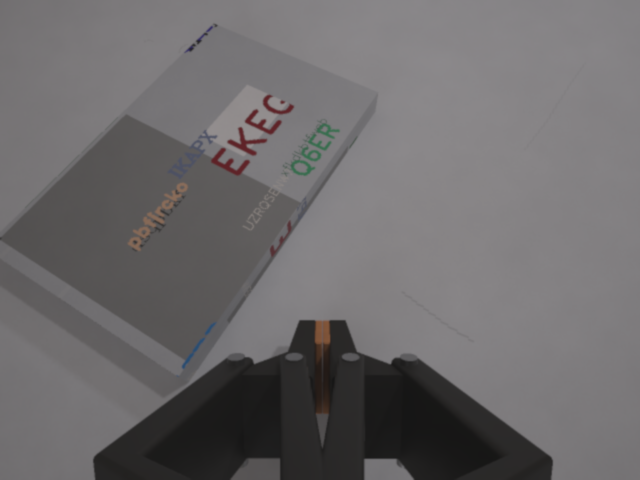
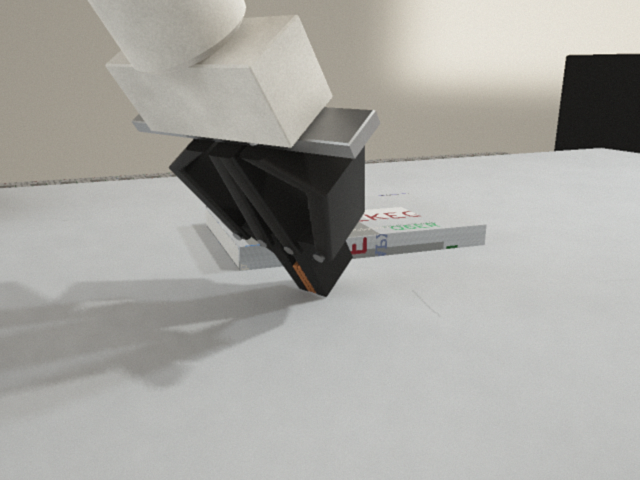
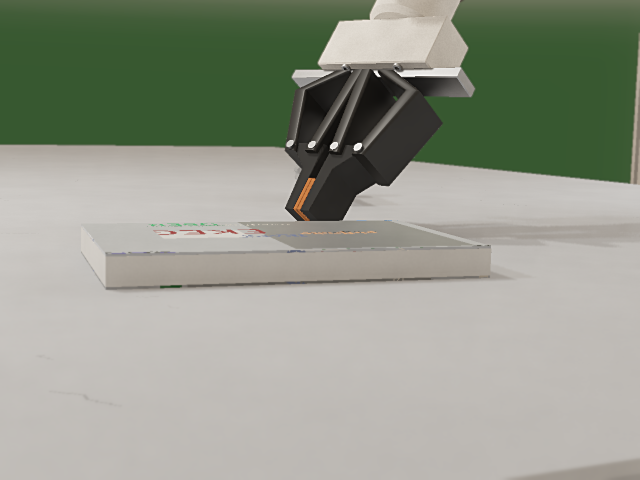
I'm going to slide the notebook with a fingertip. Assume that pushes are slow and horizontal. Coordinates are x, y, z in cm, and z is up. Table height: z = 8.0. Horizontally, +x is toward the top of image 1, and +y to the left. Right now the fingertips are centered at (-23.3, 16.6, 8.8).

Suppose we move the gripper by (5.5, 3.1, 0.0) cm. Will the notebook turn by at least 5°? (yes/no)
no
